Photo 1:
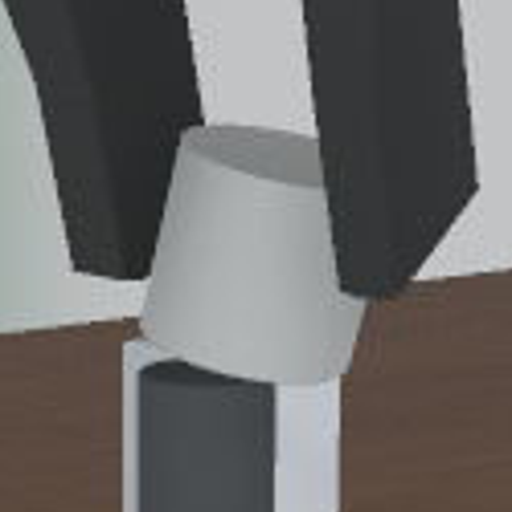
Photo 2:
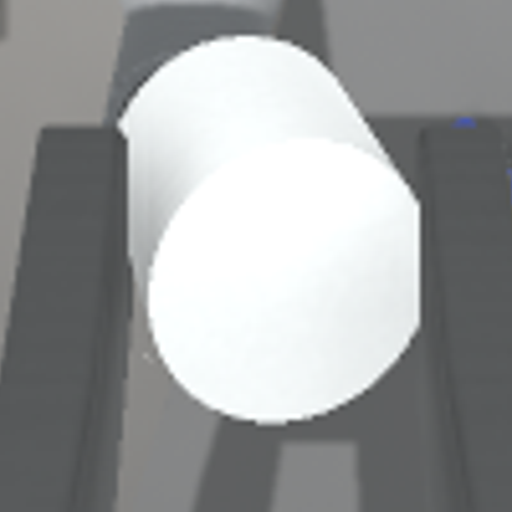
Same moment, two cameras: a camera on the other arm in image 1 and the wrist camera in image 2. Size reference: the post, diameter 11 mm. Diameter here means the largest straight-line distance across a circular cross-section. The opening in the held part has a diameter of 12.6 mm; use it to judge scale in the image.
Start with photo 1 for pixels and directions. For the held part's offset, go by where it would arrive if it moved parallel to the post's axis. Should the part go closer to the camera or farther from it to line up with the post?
Farther

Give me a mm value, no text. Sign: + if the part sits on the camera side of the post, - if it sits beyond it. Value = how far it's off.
2.0

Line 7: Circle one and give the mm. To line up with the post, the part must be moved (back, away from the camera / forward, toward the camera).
Back, away from the camera, 2.0 mm

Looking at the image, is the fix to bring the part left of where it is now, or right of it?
The fix is to bring it left.

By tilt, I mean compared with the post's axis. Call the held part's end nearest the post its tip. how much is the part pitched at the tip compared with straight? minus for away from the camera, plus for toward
-6°

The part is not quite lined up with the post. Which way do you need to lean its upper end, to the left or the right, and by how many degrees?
To the left, 12°
